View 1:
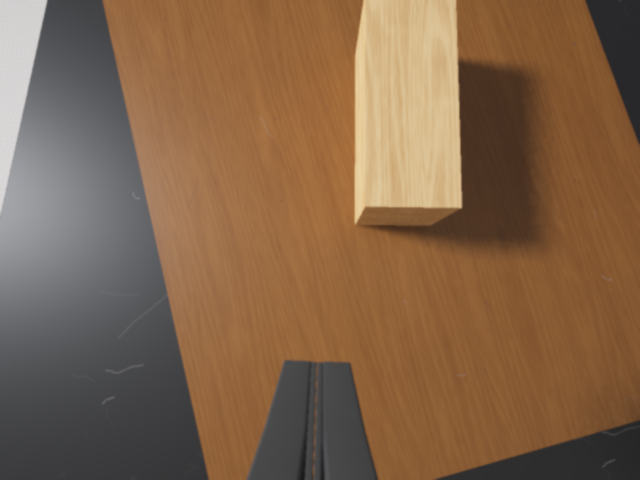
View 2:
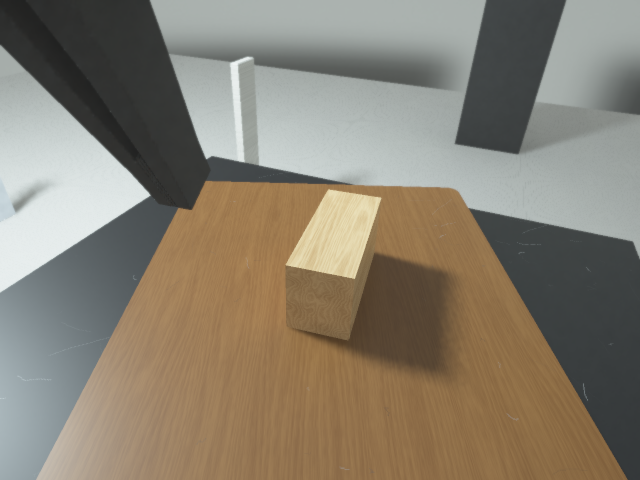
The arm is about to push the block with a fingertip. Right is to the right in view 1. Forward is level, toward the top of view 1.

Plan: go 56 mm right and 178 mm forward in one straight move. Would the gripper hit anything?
No
